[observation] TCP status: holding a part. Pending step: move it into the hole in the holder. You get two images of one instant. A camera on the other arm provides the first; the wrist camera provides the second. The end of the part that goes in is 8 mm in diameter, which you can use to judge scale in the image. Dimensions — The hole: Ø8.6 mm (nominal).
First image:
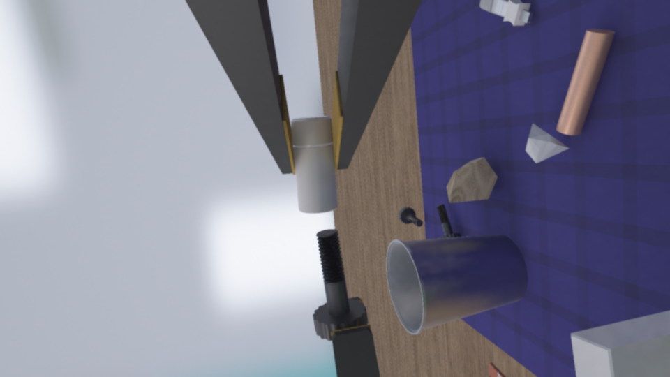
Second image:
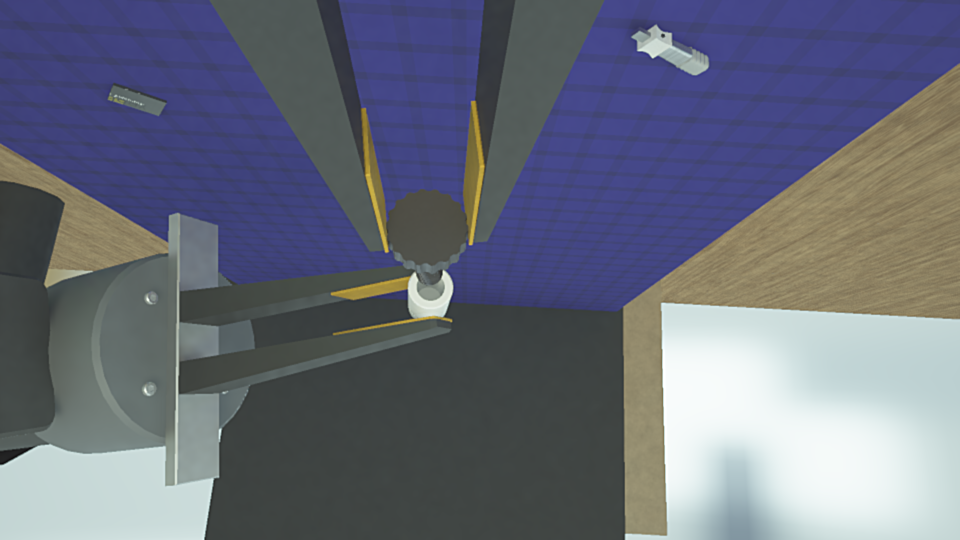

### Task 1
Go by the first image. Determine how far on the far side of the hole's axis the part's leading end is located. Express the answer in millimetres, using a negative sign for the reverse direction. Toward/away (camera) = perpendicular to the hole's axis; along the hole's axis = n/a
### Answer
-0.3
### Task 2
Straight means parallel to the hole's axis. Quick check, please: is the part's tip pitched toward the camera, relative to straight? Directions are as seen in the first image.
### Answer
No
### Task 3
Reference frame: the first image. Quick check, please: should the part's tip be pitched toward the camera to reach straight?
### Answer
Yes
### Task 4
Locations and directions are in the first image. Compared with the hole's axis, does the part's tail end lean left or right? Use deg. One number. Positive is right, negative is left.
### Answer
4
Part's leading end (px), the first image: (326, 232)
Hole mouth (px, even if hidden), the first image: (318, 208)
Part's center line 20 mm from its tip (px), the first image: (335, 286)
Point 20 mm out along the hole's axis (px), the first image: (322, 263)
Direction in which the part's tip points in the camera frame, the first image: [-0.15, -0.98, -0.17]
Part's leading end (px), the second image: (429, 273)
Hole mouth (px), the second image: (430, 286)
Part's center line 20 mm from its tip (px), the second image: (428, 249)
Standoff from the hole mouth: 8.4 mm
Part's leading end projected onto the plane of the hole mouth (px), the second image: (428, 279)
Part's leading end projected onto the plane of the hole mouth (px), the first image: (325, 208)
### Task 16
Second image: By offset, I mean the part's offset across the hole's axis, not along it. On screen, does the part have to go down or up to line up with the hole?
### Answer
Down
